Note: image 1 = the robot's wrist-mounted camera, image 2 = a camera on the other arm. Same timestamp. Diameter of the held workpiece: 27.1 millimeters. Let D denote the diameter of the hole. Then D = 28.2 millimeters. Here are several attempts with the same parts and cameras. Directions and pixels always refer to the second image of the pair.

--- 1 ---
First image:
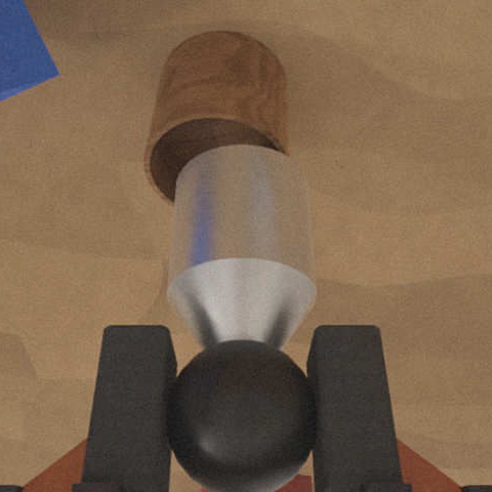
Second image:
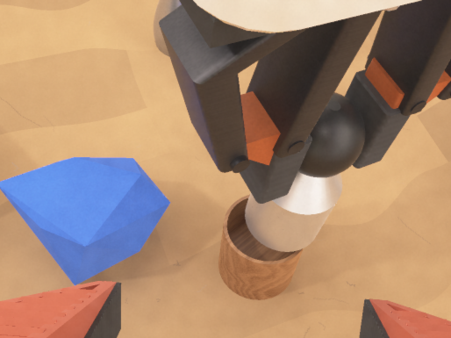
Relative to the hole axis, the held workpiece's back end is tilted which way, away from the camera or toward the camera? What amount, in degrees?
Toward, 2 deg

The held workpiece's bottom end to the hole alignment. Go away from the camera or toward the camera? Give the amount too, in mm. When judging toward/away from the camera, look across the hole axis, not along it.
Toward, 3 mm
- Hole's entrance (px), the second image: (265, 227)
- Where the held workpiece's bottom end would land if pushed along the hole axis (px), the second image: (280, 224)
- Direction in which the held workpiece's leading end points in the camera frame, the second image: [-0.14, 0.51, 0.85]

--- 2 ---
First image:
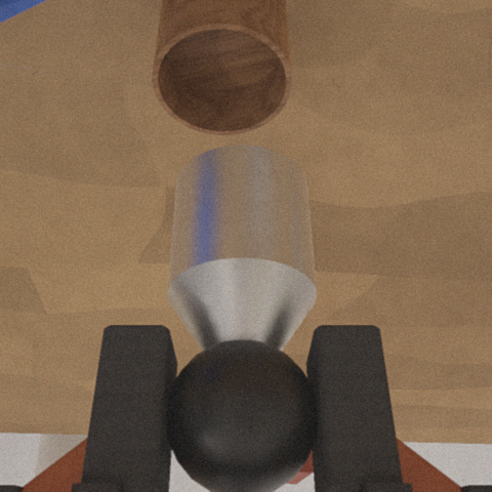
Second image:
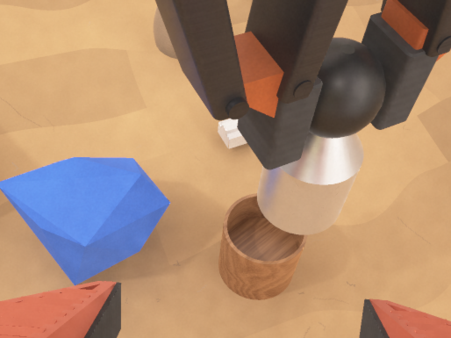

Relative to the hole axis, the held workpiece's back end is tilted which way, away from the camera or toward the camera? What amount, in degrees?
0 deg

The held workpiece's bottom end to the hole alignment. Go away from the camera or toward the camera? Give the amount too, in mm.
Away, 2 mm
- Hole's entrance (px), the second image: (265, 227)
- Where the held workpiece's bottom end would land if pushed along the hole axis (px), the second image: (286, 238)
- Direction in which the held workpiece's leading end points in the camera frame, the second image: [-0.07, 0.57, 0.82]
